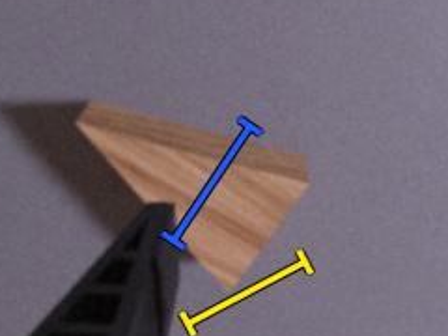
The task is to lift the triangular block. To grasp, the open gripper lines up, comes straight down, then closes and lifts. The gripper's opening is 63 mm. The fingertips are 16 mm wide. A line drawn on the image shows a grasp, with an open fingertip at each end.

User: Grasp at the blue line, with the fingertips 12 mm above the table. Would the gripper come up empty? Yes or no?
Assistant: No
